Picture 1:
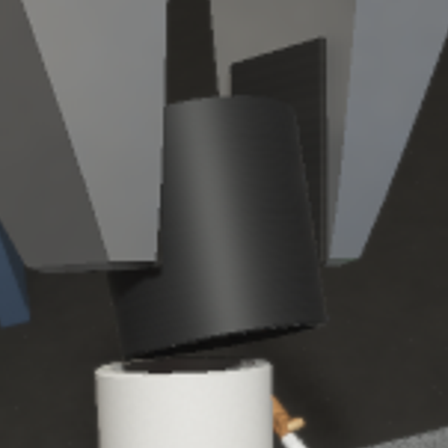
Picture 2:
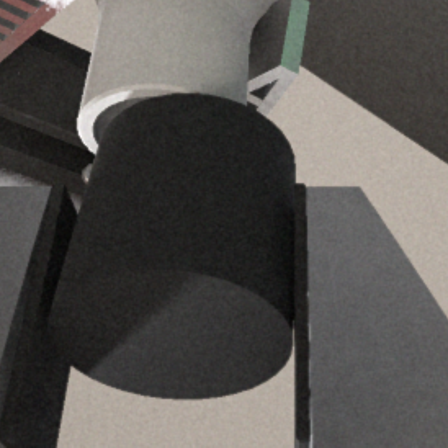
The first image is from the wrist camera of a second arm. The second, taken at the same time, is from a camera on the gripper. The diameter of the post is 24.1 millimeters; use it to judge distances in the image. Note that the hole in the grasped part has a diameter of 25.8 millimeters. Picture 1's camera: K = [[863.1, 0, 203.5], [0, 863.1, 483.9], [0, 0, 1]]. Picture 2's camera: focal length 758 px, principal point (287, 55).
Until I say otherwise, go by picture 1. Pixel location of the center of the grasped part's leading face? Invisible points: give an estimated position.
(224, 342)

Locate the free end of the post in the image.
(183, 365)

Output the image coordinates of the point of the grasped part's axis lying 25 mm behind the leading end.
(193, 156)

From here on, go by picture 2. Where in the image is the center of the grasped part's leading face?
(197, 164)

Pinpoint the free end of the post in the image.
(161, 137)

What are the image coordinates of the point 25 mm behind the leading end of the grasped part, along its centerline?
(174, 320)

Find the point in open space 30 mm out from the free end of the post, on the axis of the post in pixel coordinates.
(135, 348)

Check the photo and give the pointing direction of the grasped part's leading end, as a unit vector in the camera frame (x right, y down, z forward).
[0.02, -0.64, 0.77]

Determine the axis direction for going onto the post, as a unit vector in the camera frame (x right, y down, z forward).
[0.00, -0.77, 0.64]

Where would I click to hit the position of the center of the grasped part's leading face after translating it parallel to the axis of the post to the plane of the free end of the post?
(198, 147)

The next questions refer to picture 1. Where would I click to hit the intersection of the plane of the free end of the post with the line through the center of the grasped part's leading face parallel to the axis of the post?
(224, 362)

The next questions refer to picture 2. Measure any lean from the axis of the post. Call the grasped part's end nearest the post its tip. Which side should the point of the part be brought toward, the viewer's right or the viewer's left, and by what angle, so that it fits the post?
The viewer's left, 3°

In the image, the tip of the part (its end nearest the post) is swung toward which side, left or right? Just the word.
right

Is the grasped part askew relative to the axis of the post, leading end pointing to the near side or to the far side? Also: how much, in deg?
Far side, 11 deg

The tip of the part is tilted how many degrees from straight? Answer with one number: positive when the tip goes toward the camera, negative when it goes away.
-11°

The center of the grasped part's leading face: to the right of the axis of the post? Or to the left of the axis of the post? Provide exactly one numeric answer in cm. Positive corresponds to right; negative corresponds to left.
0.55

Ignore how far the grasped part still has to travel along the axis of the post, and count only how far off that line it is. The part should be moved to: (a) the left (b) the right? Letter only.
a

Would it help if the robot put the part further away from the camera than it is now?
No

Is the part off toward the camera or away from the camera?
away from the camera

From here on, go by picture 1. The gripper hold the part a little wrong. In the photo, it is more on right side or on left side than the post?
Right side

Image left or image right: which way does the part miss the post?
Image right

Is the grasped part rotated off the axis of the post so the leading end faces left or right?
Right

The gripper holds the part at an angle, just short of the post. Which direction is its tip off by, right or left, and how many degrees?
Right, 8 degrees
